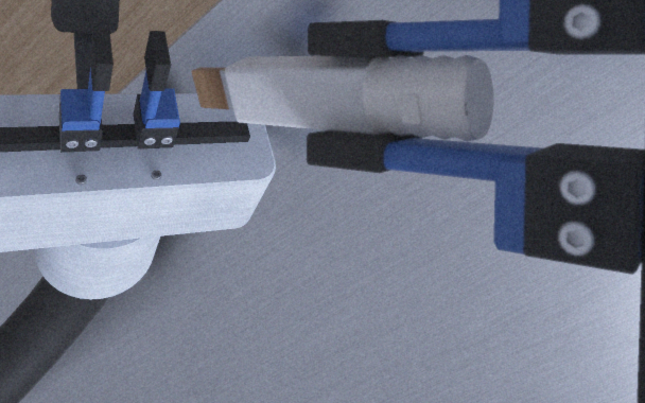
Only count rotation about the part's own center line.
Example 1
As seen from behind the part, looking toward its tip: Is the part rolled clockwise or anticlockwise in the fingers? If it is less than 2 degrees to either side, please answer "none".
Anticlockwise

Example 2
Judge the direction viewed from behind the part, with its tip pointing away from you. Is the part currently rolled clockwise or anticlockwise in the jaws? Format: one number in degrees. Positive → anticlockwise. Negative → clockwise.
19

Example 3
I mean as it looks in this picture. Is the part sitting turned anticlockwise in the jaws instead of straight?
Yes

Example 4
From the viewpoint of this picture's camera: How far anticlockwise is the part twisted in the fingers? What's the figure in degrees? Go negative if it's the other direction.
19
